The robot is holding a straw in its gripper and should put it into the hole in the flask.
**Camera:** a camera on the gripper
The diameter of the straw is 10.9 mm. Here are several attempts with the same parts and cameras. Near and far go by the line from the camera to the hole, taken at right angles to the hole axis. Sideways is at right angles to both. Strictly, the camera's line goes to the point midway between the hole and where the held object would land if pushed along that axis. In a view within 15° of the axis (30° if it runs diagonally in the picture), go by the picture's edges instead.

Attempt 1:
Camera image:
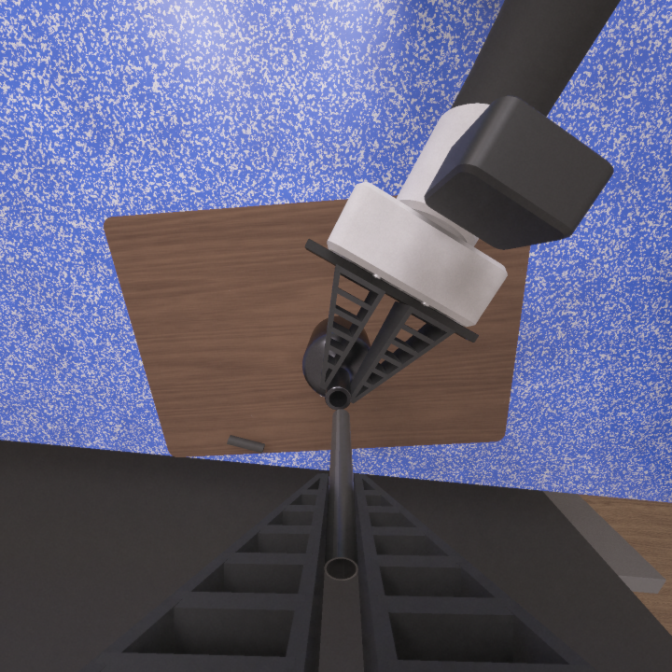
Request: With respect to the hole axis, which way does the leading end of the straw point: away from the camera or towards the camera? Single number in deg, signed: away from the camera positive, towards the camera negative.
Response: 0
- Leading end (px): [341, 416]
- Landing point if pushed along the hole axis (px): [341, 408]

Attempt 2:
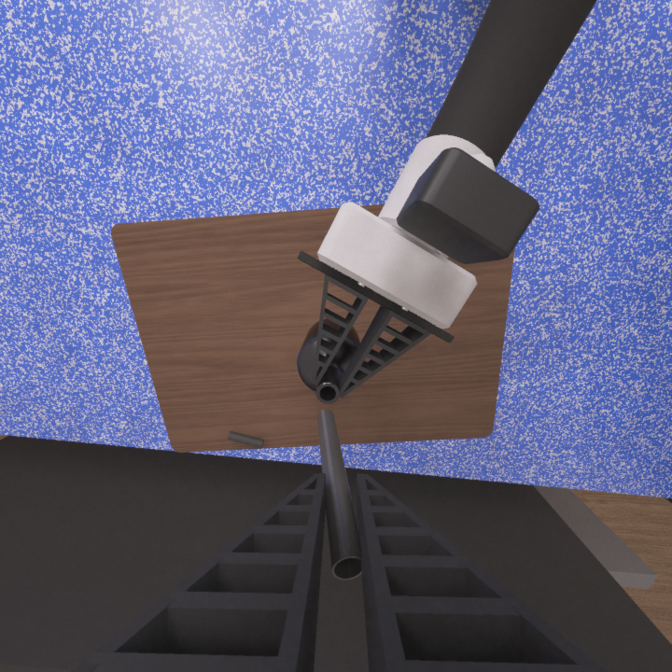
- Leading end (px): [325, 416]
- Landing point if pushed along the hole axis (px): [327, 394]

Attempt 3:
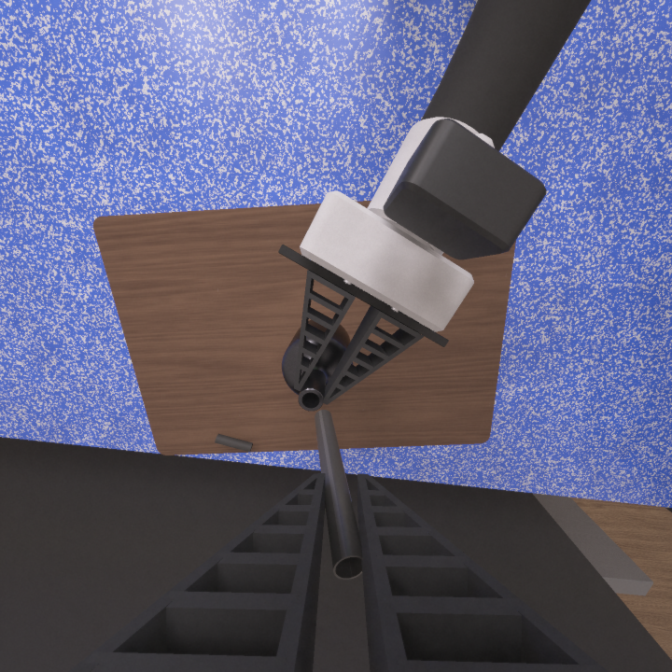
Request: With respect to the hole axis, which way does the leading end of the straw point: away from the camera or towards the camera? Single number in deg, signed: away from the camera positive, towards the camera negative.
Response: 2
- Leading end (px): [323, 417]
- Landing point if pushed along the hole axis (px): [324, 405]

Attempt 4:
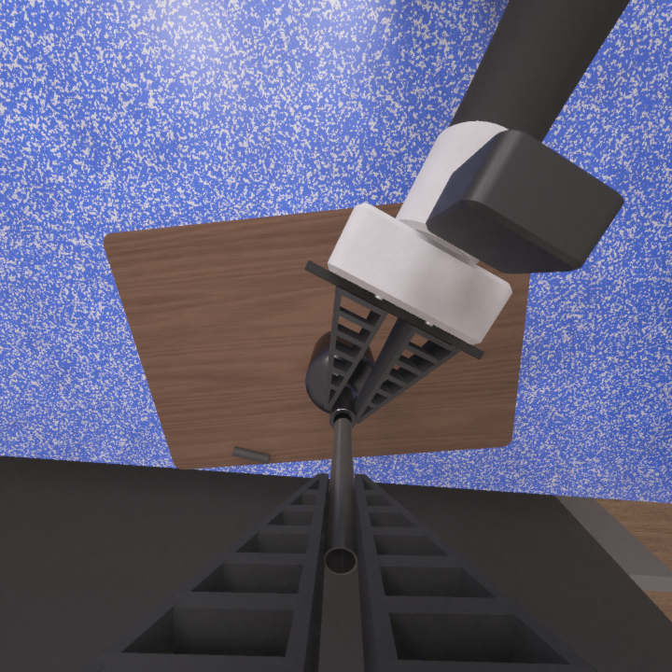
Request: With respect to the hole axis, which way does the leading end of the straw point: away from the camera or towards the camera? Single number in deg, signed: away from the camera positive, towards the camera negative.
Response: 7
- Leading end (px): [342, 426]
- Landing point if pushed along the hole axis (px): [342, 423]

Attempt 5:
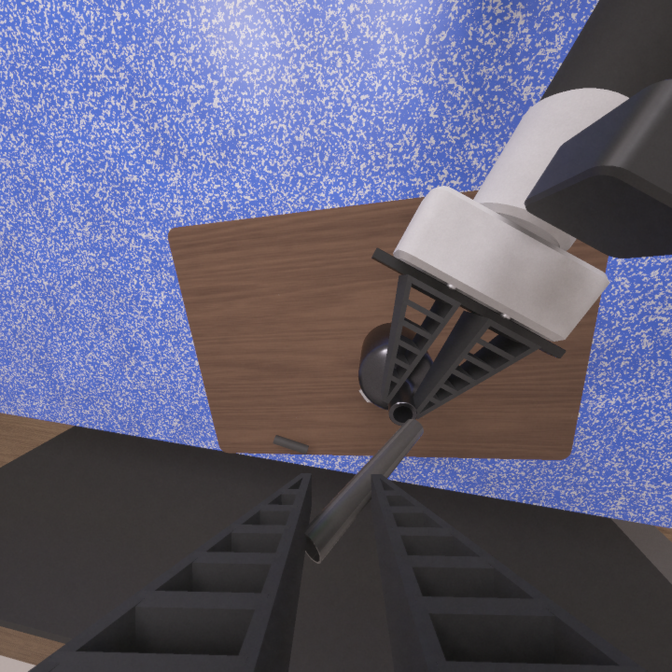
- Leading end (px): [414, 427]
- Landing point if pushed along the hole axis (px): [411, 415]

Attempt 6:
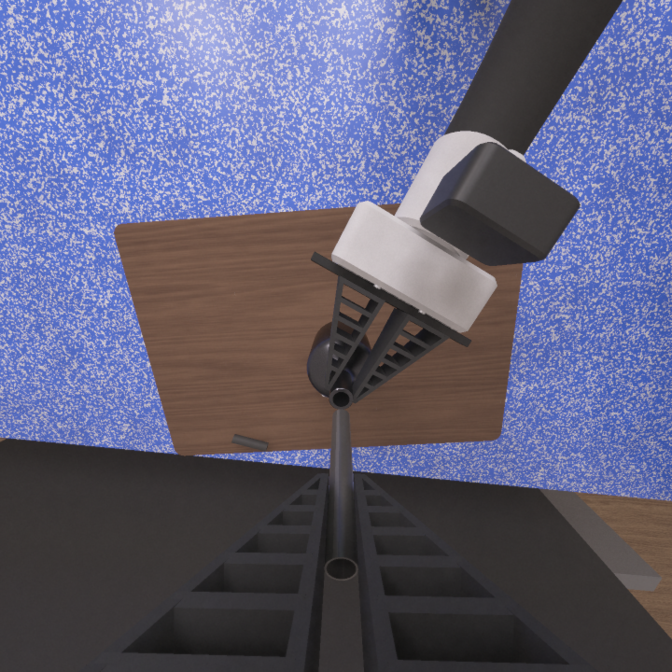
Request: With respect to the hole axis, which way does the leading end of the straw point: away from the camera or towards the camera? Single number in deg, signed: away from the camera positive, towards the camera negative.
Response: 0
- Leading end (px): [341, 416]
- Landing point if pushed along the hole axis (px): [341, 399]

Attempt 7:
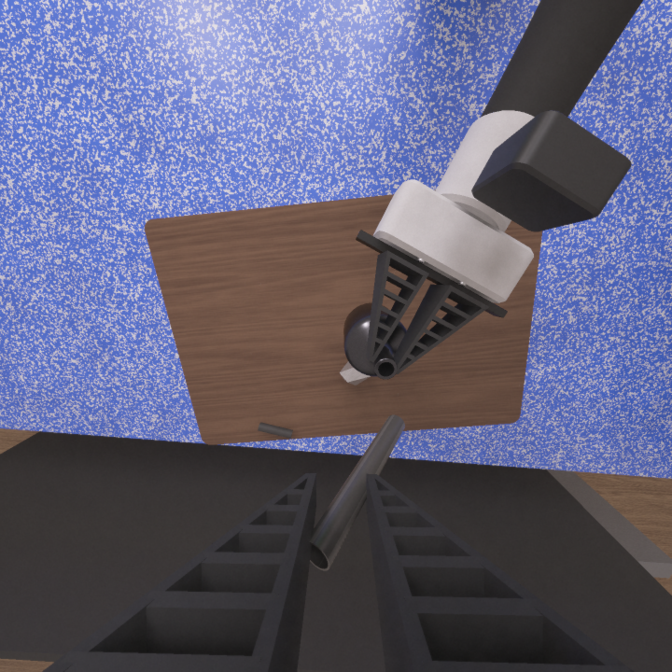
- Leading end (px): [395, 423]
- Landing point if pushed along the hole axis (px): [383, 386]

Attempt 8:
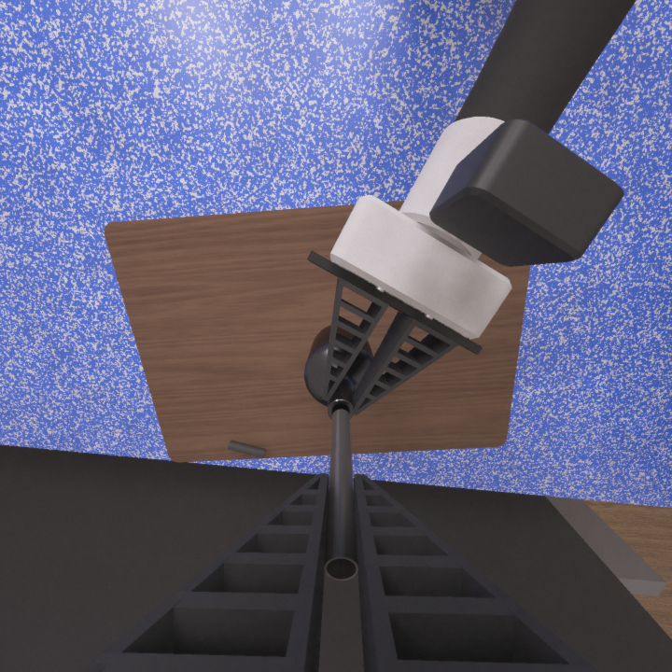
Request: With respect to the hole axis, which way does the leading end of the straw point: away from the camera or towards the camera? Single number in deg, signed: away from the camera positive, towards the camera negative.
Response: 0
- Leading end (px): [341, 416]
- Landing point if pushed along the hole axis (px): [341, 412]
